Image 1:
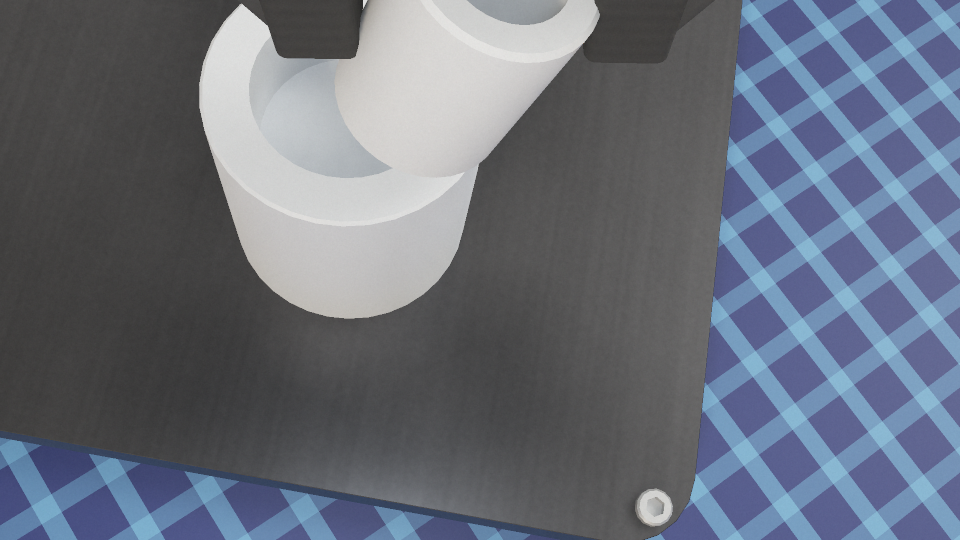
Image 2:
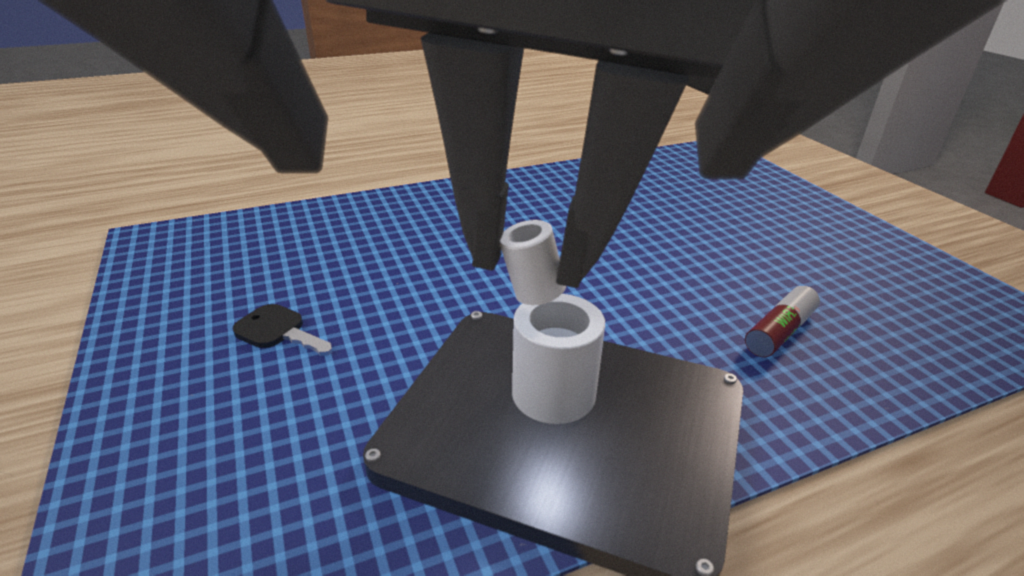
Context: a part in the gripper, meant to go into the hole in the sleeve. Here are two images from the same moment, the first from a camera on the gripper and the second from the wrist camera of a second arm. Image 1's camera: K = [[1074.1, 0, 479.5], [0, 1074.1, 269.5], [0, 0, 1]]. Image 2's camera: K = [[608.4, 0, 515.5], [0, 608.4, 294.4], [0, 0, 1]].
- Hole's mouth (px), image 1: (347, 88)
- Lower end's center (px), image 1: (421, 96)
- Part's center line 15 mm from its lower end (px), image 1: (471, 19)
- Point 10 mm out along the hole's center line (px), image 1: (345, 43)
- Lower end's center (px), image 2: (540, 289)
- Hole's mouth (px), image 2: (559, 318)
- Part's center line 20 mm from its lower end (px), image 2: (527, 242)
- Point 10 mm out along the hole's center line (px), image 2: (561, 296)
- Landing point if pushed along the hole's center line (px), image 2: (539, 308)
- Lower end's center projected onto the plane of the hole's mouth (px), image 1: (417, 131)
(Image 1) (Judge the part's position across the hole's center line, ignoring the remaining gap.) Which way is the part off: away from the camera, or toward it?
toward
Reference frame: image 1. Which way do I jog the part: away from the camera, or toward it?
away
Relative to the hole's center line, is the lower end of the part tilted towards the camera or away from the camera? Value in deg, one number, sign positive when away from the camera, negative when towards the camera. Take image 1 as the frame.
-2
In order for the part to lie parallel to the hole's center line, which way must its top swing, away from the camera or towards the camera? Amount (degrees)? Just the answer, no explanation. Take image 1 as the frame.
Towards, 2°
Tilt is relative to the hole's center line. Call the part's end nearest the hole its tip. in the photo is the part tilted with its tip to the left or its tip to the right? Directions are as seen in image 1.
left
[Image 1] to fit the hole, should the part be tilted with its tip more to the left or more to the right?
right
